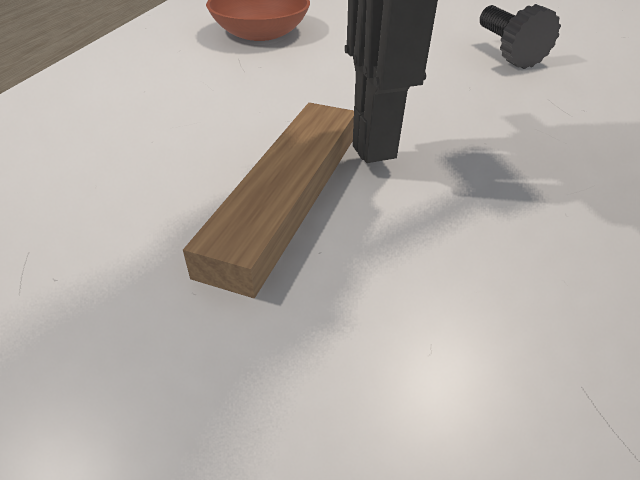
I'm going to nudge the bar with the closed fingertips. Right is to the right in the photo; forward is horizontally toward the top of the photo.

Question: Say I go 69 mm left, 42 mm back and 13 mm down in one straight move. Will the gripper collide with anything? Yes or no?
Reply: Yes
